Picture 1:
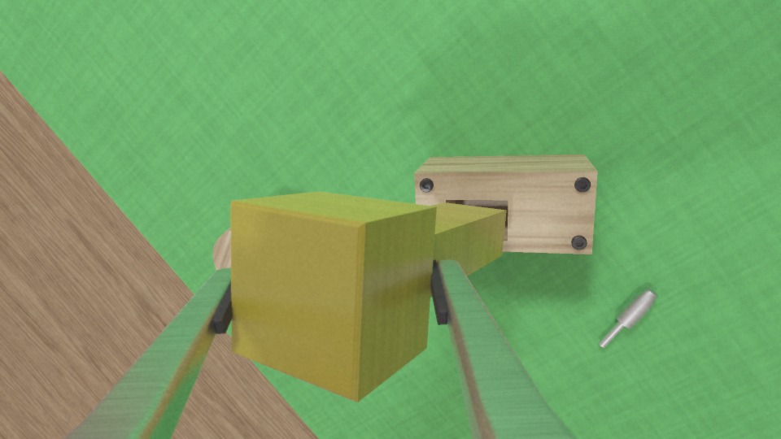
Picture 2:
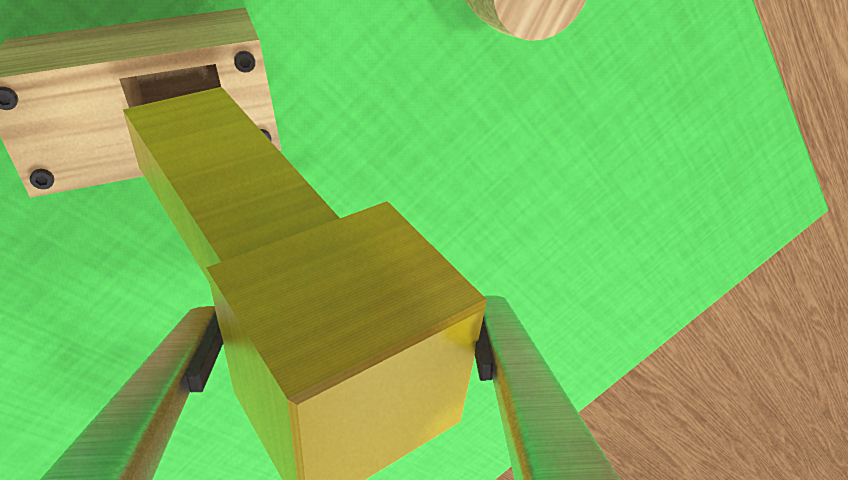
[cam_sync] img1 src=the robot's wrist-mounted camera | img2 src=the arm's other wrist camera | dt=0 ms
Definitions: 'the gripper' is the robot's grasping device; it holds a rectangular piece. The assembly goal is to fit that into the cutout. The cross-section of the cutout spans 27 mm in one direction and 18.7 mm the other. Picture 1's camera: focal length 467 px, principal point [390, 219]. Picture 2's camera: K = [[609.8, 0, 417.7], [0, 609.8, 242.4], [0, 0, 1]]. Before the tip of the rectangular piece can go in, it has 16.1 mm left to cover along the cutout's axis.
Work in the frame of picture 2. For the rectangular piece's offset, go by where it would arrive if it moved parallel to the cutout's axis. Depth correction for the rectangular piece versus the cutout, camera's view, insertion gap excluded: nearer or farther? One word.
nearer
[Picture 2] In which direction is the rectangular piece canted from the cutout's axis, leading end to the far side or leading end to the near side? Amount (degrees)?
near side, 5.8 degrees
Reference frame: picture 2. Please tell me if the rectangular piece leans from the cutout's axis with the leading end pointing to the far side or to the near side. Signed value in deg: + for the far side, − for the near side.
-5.8
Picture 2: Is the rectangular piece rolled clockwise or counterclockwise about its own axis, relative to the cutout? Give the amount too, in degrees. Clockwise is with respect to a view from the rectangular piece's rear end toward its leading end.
clockwise, 3.3 degrees
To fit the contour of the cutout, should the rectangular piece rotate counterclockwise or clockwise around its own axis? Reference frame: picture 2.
counterclockwise
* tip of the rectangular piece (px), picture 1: [472, 228]
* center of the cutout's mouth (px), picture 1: [476, 220]
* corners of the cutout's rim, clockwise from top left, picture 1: [445, 199], [508, 200], [507, 241], [446, 239]
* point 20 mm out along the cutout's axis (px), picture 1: [472, 235]
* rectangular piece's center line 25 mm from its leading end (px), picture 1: [447, 237]
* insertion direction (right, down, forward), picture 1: [0.25, -0.30, 0.92]
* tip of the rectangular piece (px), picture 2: [180, 127]
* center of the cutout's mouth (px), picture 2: [177, 101]
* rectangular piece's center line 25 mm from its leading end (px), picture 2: [214, 172]
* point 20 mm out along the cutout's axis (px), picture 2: [178, 127]
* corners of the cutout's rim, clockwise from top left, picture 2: [118, 78], [215, 63], [230, 122], [139, 138]
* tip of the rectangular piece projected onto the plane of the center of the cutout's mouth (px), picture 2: [179, 106]
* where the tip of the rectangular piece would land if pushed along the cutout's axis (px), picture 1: [475, 216]
